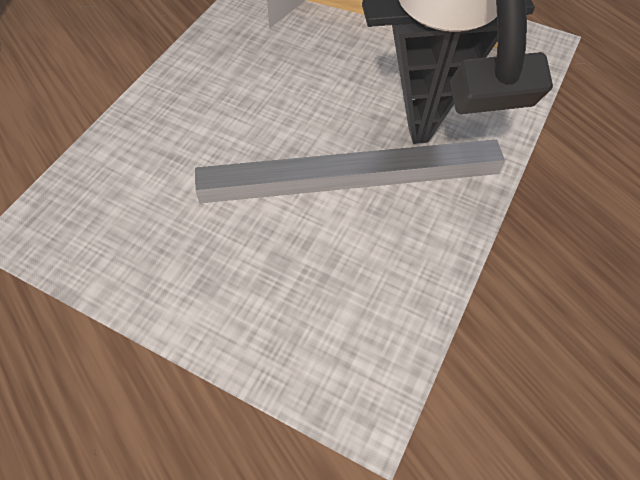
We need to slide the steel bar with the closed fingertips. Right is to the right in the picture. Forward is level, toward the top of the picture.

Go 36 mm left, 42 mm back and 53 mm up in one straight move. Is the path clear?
Yes.
